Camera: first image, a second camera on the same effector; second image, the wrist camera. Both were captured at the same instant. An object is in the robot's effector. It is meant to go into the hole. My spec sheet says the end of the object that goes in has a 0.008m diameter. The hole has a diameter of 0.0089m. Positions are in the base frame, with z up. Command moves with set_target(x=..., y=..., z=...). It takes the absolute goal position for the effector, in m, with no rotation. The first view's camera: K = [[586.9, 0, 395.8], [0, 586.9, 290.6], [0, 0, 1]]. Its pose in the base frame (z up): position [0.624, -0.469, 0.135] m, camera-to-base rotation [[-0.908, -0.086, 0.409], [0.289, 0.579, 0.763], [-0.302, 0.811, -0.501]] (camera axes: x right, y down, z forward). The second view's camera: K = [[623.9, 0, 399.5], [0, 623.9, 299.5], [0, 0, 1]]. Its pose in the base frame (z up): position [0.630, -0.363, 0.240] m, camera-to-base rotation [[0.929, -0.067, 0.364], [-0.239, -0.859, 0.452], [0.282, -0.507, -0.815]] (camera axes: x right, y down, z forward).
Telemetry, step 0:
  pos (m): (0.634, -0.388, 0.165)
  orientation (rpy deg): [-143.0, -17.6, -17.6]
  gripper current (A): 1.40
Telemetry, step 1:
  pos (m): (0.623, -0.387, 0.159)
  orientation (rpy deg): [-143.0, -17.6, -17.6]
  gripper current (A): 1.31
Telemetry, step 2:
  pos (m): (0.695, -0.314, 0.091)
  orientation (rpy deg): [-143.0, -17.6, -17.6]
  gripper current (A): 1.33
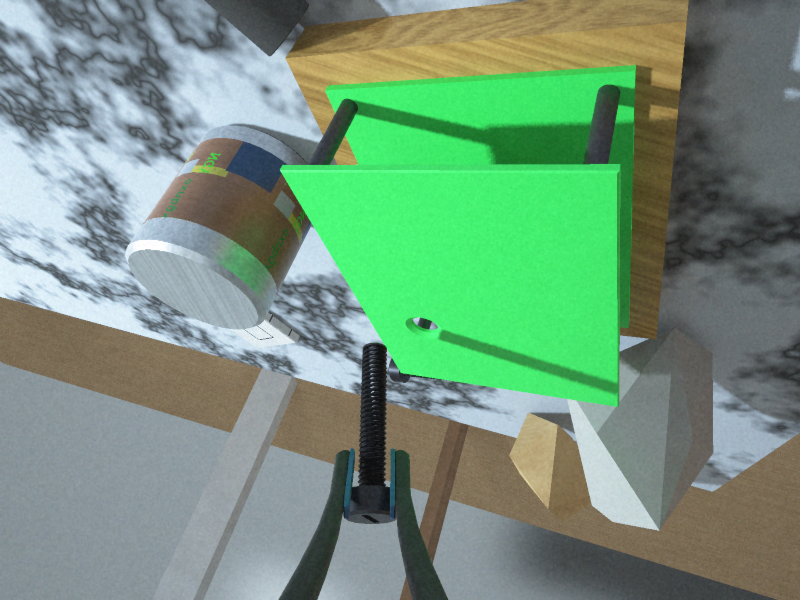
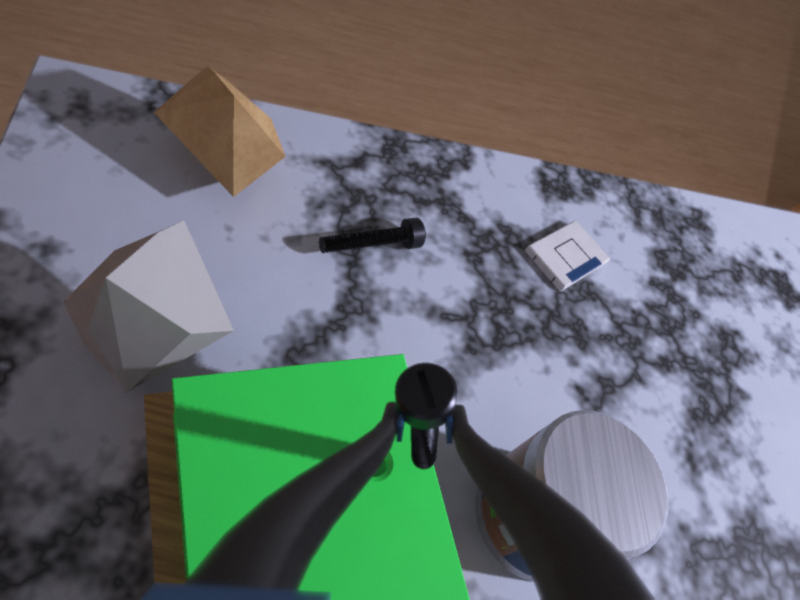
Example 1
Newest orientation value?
[-143.0, -17.6, -17.6]

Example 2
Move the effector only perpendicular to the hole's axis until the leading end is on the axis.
set_target(x=0.683, y=-0.310, z=0.091)

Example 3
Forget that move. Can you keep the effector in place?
set_target(x=0.695, y=-0.314, z=0.091)
